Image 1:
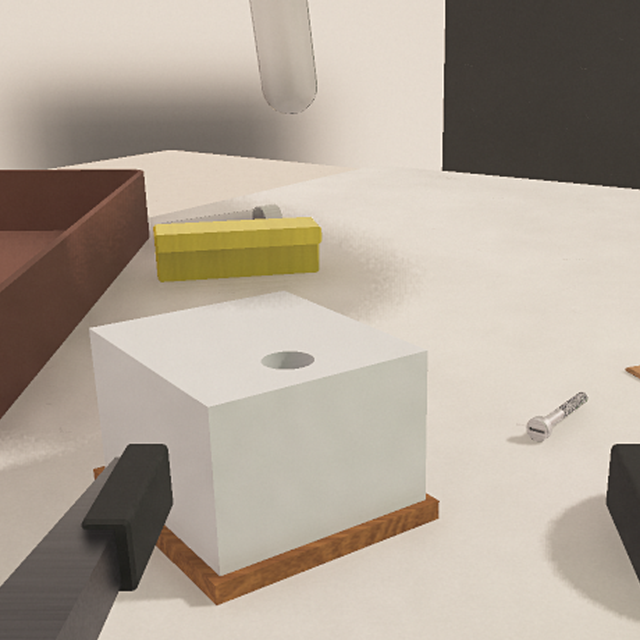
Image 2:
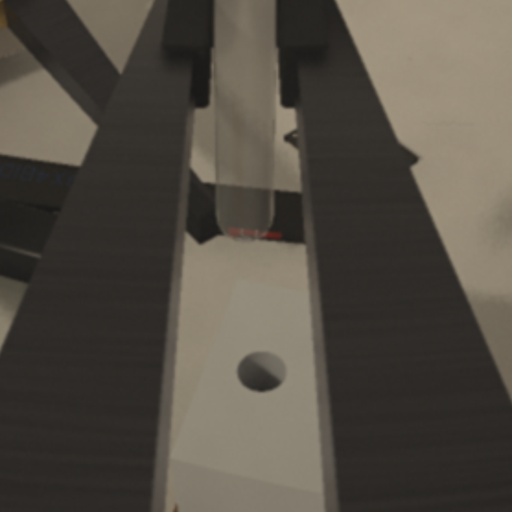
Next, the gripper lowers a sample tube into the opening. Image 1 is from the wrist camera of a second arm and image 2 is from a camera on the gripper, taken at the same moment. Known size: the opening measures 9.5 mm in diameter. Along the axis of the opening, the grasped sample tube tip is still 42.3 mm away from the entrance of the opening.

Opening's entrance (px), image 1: [287, 360]
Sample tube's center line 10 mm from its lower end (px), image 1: [284, 48]
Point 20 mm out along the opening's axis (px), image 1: [283, 249]
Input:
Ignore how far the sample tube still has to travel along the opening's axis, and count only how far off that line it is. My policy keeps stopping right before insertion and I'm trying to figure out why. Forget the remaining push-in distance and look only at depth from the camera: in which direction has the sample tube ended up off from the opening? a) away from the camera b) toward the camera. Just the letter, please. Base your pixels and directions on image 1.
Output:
b
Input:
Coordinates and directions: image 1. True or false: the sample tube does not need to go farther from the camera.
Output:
False
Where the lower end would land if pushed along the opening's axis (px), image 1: [301, 363]
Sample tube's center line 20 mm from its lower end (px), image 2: [244, 134]
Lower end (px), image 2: [244, 234]
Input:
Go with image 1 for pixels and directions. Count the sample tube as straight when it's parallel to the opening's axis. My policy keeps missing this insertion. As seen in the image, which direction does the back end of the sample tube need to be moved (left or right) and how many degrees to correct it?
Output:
Right, 6 degrees
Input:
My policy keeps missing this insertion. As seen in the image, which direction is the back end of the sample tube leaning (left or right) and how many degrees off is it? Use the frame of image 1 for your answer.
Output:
Left, 6 degrees
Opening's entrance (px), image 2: [261, 371]
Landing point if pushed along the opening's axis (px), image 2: [246, 372]
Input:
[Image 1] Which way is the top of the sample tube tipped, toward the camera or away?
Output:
toward
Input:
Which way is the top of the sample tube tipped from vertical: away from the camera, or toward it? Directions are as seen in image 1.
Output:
toward
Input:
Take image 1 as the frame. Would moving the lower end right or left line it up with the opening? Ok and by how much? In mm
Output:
Left, 2 mm
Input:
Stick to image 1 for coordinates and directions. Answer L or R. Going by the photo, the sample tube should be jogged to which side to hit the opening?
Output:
L
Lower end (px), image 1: [293, 113]
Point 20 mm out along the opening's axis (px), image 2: [262, 313]
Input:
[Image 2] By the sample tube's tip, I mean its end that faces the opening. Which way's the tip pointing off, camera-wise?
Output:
Toward the camera.
